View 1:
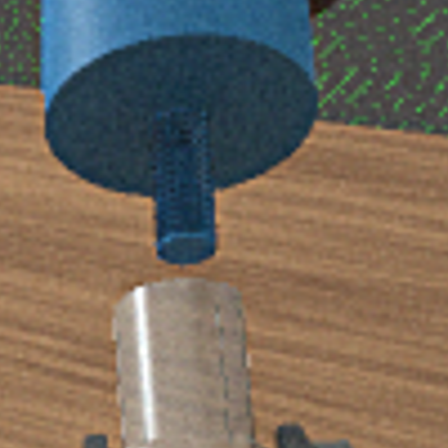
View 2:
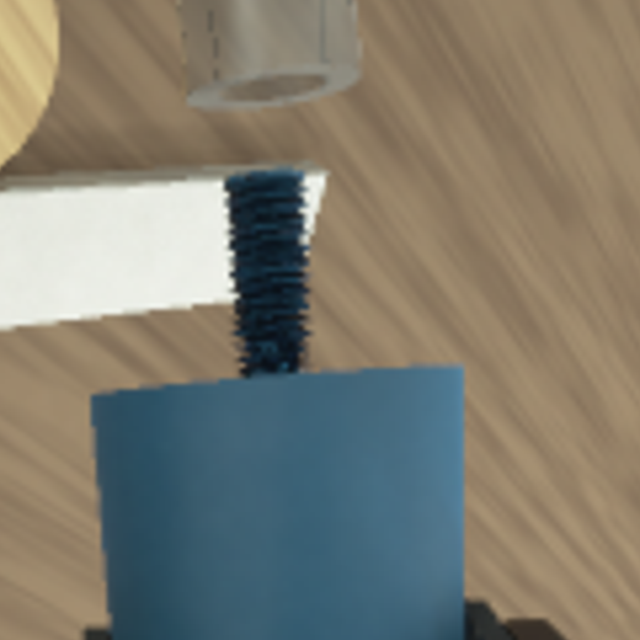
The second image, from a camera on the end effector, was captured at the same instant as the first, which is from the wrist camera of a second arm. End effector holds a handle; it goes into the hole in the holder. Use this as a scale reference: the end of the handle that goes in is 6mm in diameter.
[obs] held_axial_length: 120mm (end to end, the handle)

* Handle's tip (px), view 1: [186, 251]
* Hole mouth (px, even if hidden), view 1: [177, 307]
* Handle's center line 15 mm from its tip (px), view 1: [179, 112]
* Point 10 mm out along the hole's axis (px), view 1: [169, 210]
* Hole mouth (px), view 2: [272, 88]
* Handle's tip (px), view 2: [264, 176]
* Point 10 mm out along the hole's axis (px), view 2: [284, 241]
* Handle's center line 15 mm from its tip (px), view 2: [275, 400]
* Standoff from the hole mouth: 5.7 mm
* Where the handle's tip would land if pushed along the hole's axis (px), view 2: [257, 88]
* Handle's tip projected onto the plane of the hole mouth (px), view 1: [191, 306]
